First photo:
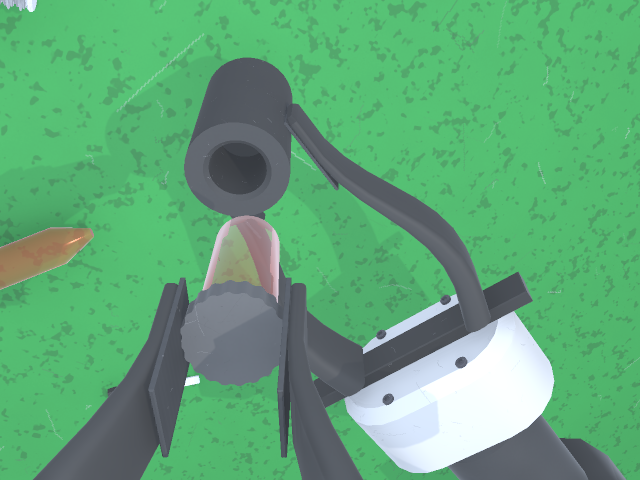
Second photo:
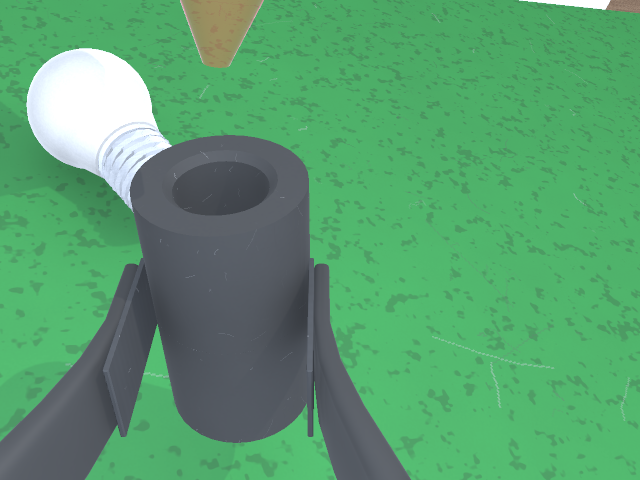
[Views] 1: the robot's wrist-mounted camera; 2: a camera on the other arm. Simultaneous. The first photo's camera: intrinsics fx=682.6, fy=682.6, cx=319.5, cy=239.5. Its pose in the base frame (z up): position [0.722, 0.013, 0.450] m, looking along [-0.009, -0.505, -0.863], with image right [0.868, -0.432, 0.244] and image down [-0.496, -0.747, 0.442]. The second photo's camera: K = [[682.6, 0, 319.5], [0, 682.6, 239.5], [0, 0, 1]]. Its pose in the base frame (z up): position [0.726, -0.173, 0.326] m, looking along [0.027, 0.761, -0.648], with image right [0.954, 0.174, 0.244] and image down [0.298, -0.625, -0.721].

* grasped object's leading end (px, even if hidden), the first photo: (250, 225)
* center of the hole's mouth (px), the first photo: (237, 171)
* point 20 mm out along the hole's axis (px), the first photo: (231, 203)
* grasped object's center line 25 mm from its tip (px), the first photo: (245, 259)
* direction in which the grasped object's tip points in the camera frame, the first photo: [-0.04, -0.37, 0.93]
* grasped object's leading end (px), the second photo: (216, 63)
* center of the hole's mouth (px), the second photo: (220, 180)
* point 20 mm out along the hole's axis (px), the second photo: (209, 84)
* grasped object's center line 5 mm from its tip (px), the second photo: (218, 31)
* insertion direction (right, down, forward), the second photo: [0.00, 0.77, 0.63]
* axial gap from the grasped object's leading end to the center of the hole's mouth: 26.8 mm
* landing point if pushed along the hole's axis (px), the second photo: (230, 200)
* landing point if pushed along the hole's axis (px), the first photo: (255, 181)

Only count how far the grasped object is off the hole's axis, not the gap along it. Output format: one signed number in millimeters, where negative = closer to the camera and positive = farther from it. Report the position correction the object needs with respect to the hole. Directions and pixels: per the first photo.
-2.5

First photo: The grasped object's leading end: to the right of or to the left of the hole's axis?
right

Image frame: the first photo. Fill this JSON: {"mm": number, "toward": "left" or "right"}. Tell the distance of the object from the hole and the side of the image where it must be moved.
{"mm": 6.3, "toward": "left"}

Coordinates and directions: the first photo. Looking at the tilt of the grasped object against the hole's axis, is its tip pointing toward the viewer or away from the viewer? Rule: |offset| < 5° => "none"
away
